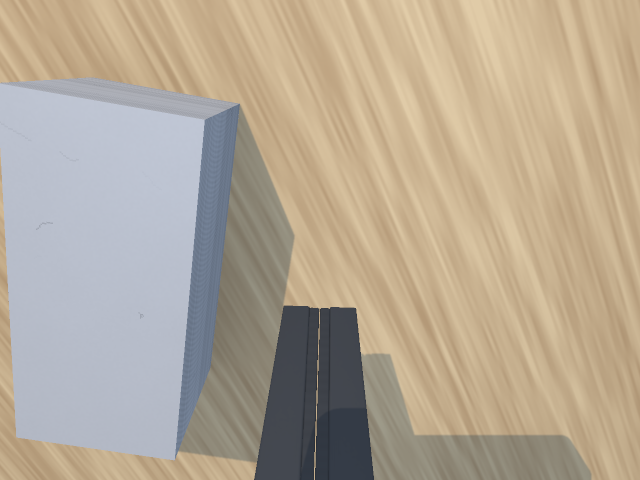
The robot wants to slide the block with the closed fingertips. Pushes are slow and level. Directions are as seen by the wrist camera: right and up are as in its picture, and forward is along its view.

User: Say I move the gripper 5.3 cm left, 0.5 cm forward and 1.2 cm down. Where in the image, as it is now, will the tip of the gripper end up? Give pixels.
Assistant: (102, 373)

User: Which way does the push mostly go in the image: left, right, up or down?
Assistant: left

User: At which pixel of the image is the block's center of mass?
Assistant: (132, 263)

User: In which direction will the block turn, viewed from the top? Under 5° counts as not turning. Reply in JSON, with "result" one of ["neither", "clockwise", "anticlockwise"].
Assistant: {"result": "clockwise"}

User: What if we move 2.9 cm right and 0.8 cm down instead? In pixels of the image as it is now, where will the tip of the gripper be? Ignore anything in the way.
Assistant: (443, 361)

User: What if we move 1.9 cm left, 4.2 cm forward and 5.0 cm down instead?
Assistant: (260, 460)

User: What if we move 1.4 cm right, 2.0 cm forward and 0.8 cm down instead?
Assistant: (371, 342)

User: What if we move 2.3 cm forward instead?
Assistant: (319, 312)

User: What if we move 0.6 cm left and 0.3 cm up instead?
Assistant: (294, 314)
